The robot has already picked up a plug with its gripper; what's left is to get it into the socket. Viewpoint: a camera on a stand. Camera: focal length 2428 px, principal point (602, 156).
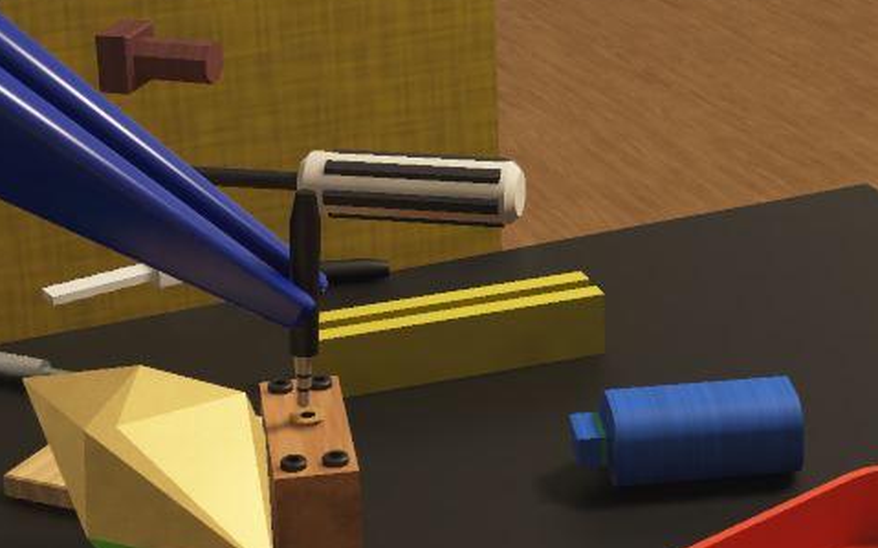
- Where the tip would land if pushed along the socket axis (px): (303, 415)
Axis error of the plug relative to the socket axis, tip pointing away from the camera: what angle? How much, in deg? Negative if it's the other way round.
-4
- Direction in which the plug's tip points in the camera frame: [-0.04, 0.96, 0.26]
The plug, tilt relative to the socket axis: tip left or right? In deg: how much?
Left, 4°
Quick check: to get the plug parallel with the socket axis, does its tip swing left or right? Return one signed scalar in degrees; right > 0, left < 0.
4
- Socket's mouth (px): (307, 414)
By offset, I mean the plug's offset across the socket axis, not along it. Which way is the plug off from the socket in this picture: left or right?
left
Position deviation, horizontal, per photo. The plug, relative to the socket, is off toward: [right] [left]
Left
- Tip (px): (303, 405)
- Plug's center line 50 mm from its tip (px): (305, 212)
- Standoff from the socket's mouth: 2.6 mm
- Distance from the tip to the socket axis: 1.0 mm
